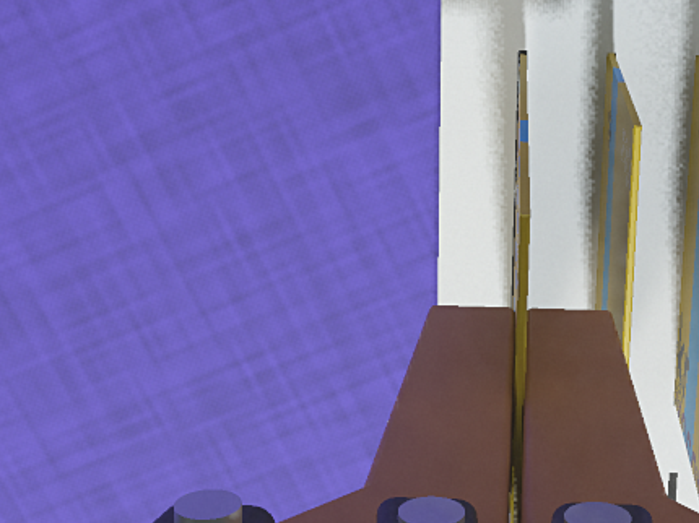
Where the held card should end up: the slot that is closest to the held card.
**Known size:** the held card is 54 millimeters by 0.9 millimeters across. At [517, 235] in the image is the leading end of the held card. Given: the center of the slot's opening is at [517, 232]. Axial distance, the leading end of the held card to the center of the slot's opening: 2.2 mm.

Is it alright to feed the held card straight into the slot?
Yes. It's lined up and straight, so push it straight in.
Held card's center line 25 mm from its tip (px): [517, 289]
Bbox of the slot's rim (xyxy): [508, 57, 527, 395]
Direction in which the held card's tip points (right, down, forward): [0.01, -0.29, 0.96]
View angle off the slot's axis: 15.7 degrees
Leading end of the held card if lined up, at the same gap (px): [517, 236]
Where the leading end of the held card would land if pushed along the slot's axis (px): [518, 231]
